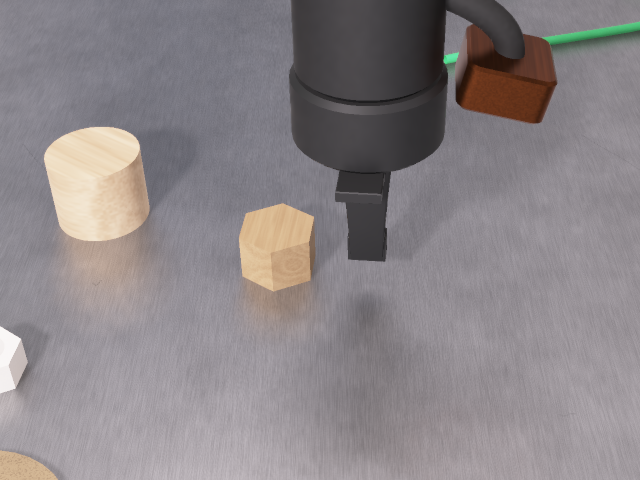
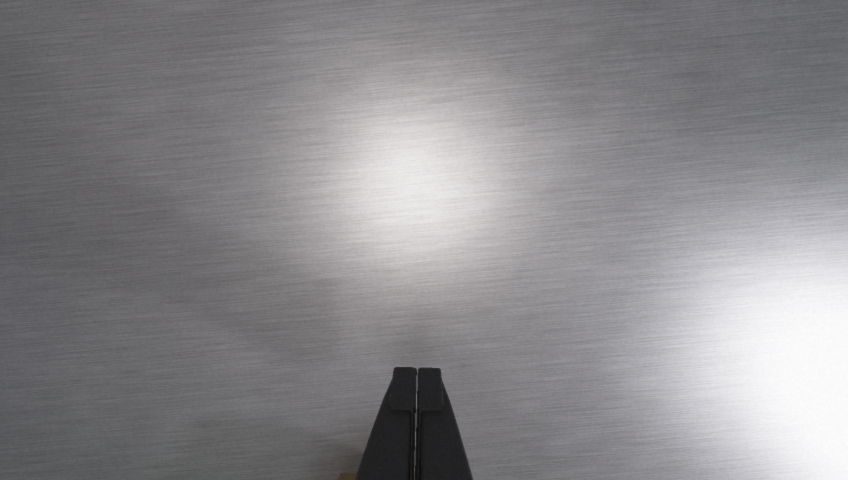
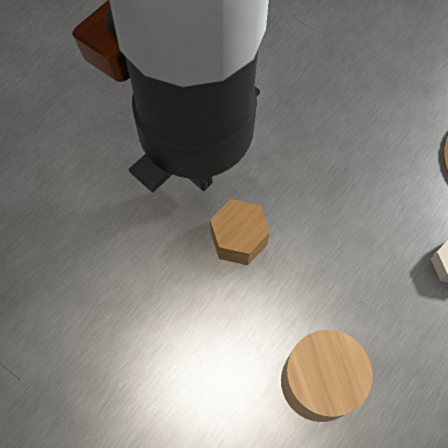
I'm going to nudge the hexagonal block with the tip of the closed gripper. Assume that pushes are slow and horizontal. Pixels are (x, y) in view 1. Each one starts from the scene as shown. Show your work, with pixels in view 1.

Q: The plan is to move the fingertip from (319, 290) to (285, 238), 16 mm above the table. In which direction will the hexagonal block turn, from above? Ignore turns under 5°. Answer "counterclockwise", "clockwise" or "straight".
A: Center of mass: (278, 246)
Looking along the push, its line passes 6 mm right of the center of mass.
Pushing on the right turns it counterclockwise.
Answer: counterclockwise

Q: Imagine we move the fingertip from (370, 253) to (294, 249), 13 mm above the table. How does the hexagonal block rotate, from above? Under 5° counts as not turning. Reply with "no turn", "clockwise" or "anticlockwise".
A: Center of mass: (278, 246)
The line of the push goes through the center of mass.
That leaves almost no lever to turn it.
Answer: no turn
